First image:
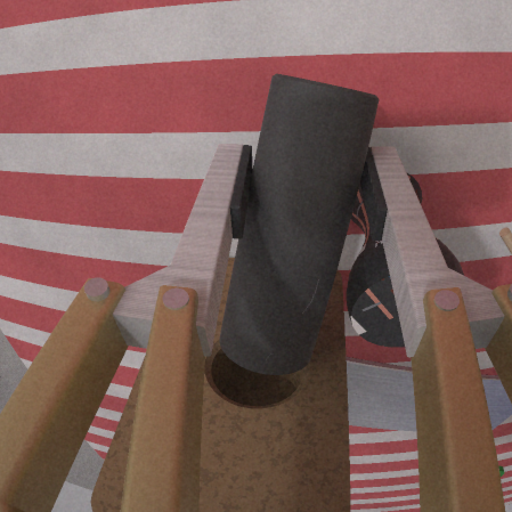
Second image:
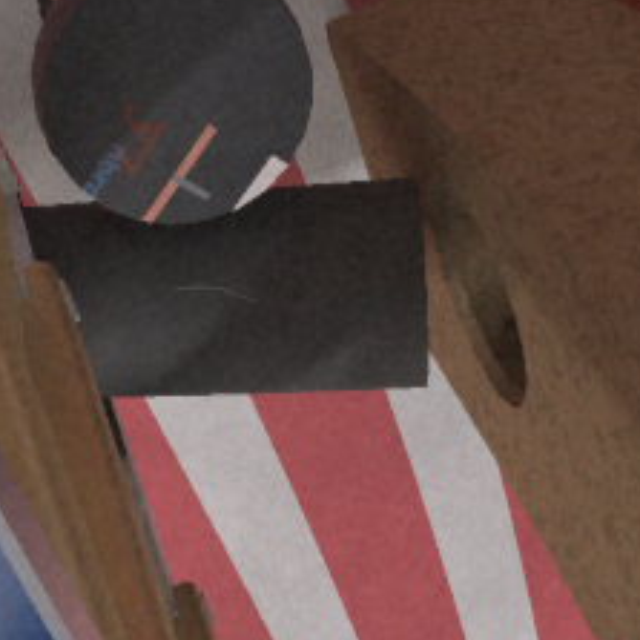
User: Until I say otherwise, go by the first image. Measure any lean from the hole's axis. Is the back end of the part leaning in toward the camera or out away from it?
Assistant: away
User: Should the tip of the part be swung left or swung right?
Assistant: It should be swung right.
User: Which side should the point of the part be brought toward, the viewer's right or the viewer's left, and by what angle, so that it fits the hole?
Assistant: The viewer's right, 12°
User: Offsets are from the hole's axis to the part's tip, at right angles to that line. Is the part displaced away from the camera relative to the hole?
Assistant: Yes
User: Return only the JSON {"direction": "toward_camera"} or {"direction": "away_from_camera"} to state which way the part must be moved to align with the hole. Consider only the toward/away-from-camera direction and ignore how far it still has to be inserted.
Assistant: {"direction": "toward_camera"}
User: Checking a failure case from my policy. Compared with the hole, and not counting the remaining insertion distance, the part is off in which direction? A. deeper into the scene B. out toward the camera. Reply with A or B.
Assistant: A
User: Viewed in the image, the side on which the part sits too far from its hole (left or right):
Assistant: Right
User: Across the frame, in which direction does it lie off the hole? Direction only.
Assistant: right
